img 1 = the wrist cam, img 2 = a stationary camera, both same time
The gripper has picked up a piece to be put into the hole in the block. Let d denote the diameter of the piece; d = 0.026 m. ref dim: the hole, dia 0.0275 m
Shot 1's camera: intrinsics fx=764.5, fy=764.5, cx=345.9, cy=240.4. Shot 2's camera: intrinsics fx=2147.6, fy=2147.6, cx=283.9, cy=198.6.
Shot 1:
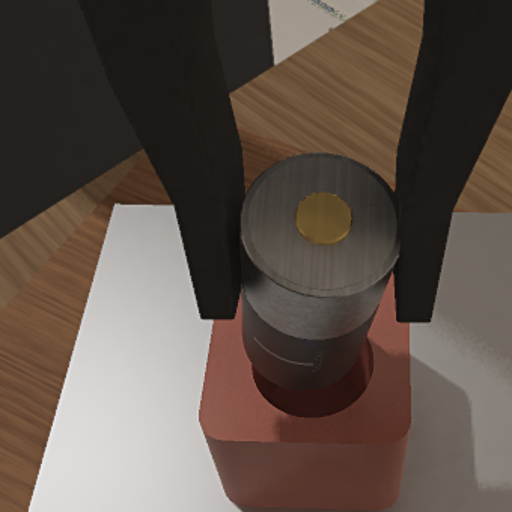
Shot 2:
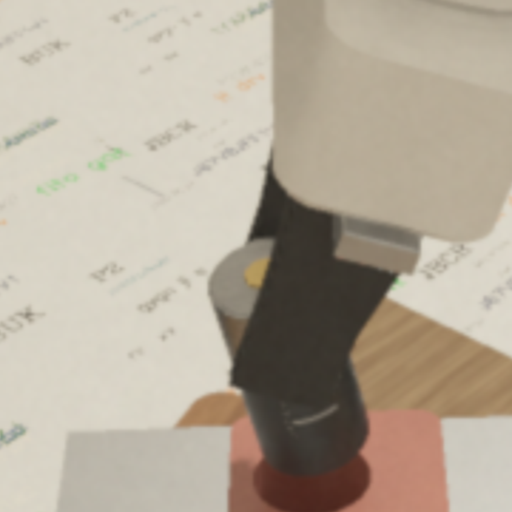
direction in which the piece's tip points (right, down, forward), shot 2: [0.22, 0.75, 0.62]
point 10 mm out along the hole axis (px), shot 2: (310, 443)
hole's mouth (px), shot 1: (312, 360)
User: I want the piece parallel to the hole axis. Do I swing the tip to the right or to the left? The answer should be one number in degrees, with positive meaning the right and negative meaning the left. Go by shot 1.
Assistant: 5
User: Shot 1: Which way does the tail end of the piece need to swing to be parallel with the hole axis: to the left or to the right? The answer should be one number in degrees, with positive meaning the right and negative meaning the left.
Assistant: -5
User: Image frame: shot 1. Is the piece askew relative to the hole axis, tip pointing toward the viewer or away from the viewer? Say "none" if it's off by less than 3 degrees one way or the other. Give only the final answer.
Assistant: away
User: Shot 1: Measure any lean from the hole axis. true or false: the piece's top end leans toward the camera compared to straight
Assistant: true
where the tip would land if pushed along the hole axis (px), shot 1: (305, 356)
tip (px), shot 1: (303, 331)
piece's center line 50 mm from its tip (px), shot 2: (265, 275)
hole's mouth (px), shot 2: (312, 476)
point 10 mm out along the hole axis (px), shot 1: (311, 338)
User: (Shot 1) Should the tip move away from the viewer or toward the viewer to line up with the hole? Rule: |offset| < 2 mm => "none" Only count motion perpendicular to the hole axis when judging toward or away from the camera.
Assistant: none
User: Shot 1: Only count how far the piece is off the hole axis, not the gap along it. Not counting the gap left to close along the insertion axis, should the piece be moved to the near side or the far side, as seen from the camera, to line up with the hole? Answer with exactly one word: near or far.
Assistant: near
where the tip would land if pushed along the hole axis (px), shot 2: (316, 471)
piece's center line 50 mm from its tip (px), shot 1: (323, 220)
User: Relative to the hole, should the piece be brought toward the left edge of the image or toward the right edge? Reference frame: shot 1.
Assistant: It should be brought toward the right edge.
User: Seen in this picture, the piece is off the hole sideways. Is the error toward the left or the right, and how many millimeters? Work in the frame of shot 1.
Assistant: Toward the left, 1.6 mm
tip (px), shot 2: (315, 435)
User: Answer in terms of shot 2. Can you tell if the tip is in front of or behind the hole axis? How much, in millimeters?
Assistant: behind, 1.7 mm
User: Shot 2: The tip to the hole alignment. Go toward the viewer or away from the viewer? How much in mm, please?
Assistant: toward, 1.7 mm
